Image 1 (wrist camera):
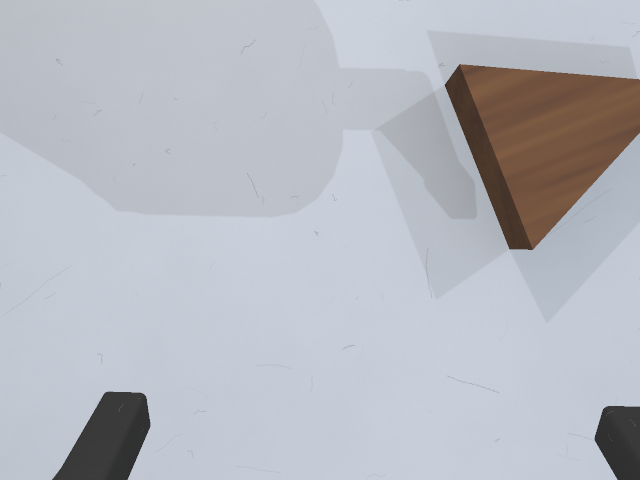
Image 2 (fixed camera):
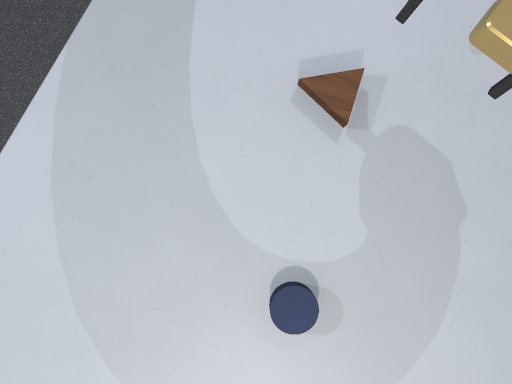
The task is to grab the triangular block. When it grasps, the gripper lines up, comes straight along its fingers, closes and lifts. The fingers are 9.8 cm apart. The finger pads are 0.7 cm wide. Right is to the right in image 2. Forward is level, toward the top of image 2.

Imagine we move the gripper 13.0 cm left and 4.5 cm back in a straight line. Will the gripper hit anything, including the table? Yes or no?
No
